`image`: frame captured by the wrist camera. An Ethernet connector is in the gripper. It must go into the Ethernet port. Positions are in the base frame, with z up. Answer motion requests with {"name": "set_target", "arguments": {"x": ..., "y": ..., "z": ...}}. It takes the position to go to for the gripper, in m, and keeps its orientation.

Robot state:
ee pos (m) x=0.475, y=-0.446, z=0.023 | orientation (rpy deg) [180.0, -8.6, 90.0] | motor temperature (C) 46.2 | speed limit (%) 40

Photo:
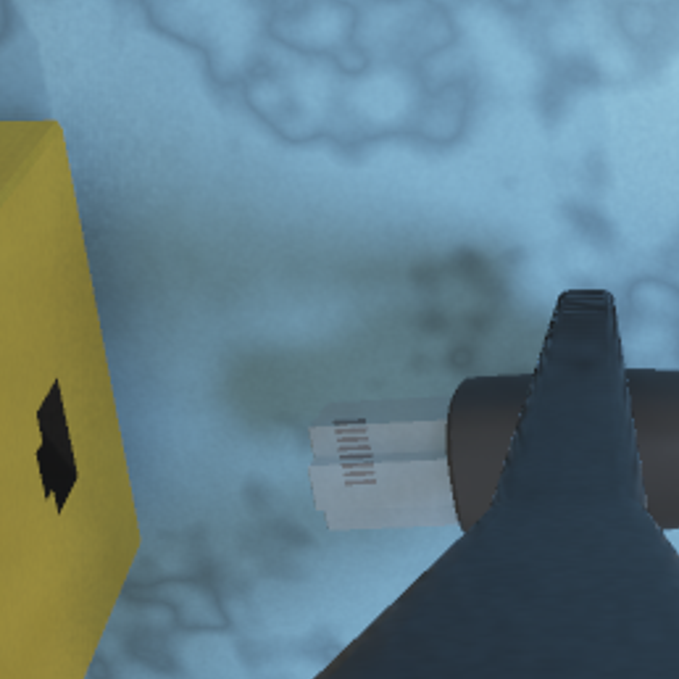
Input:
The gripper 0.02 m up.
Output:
{"name": "set_target", "arguments": {"x": 0.475, "y": -0.446, "z": 0.043}}
